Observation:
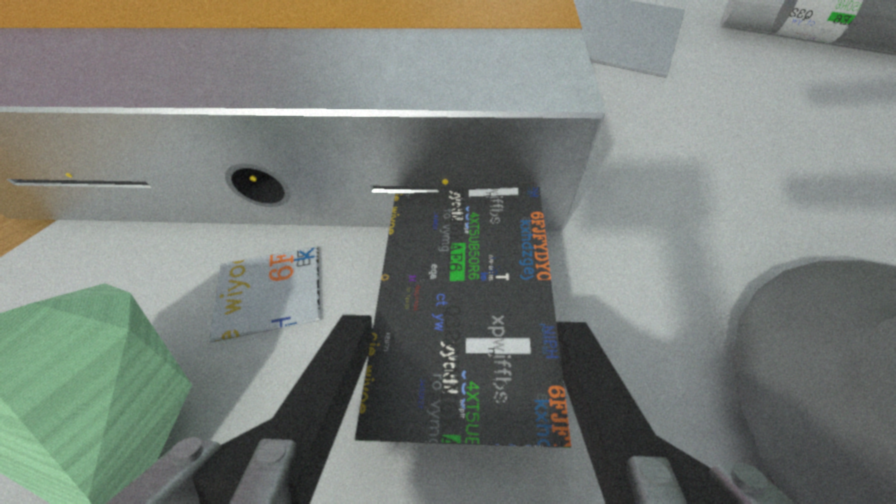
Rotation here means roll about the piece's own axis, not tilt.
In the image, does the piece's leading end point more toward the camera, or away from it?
Away
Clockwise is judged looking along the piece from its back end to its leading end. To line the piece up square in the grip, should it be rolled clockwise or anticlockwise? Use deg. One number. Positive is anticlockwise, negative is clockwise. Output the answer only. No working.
-5
